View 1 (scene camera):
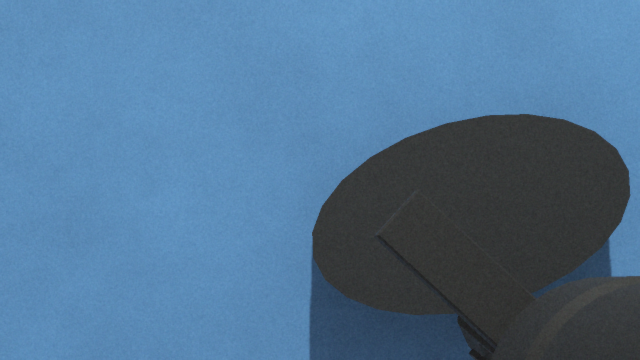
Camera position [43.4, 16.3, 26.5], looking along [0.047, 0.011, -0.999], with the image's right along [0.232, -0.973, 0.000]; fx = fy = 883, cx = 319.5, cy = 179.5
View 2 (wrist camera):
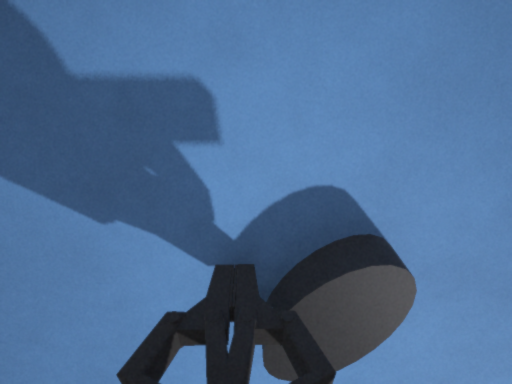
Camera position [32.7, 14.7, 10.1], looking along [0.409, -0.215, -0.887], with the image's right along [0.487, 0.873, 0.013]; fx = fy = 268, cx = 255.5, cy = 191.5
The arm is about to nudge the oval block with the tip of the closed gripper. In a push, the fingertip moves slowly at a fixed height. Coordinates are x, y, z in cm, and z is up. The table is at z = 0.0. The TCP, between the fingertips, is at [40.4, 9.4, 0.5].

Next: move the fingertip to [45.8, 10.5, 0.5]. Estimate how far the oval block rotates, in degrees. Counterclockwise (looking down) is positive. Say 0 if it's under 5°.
47
